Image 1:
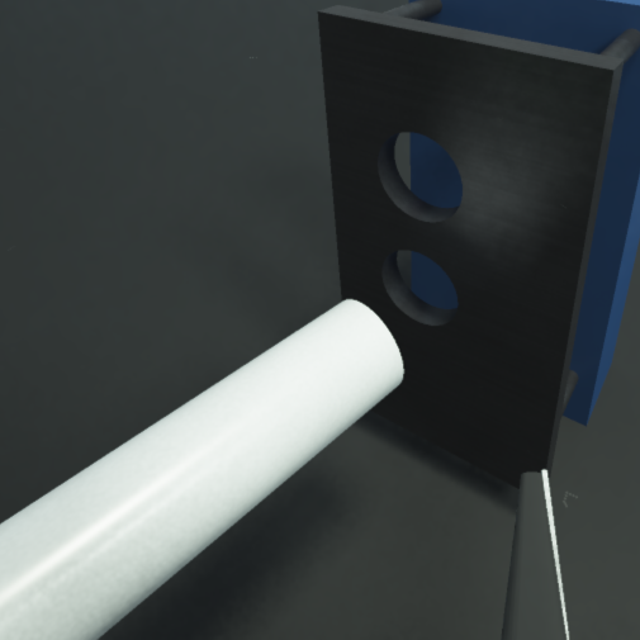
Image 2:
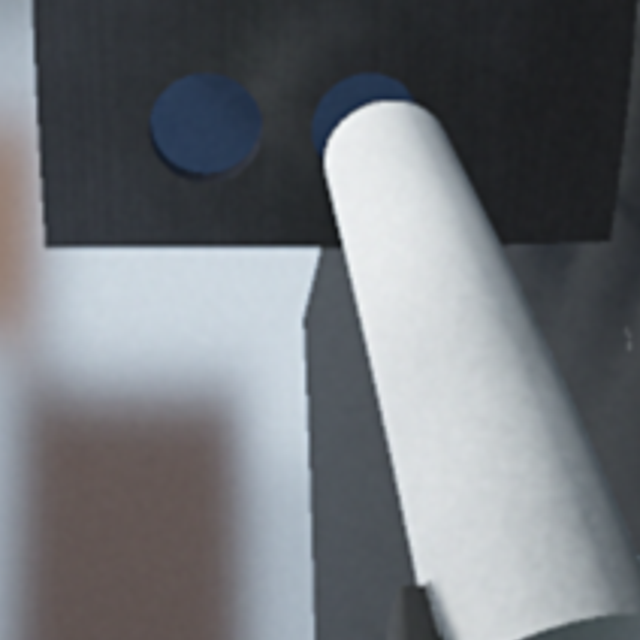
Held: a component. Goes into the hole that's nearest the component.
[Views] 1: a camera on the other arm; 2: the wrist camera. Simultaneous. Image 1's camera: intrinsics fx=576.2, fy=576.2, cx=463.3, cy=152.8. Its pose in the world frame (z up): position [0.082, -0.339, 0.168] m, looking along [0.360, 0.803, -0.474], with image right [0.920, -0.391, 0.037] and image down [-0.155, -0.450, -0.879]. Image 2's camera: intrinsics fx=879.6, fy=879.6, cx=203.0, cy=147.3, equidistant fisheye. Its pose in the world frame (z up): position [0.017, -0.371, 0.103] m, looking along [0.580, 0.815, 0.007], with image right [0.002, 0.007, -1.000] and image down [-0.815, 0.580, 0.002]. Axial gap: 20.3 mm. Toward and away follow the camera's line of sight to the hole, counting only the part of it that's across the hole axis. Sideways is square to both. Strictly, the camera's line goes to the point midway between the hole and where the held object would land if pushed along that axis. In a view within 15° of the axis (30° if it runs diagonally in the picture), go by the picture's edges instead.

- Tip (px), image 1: (368, 343)
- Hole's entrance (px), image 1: (418, 288)
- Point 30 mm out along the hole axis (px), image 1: (339, 375)
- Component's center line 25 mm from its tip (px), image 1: (266, 419)
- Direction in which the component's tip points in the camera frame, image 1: [0.65, -0.34, 0.68]
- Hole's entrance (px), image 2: (367, 129)
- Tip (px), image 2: (387, 158)
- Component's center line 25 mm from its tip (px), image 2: (417, 240)
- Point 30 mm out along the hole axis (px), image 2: (399, 176)
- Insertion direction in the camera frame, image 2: [0.01, -0.27, 0.96]
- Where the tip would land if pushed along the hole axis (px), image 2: (367, 128)
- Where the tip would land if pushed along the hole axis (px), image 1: (419, 288)
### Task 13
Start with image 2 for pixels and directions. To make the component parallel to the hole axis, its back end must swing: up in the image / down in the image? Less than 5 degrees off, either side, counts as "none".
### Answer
Up
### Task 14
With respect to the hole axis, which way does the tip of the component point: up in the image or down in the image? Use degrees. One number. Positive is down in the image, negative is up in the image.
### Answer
-12
